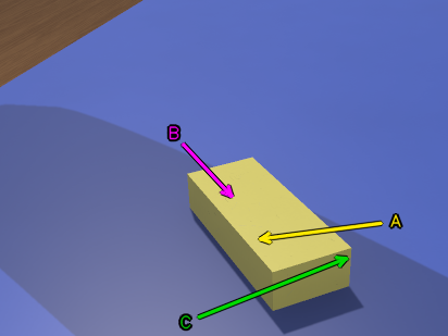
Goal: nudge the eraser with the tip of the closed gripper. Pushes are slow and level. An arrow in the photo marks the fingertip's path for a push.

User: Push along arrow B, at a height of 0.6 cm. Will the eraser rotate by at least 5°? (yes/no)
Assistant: no
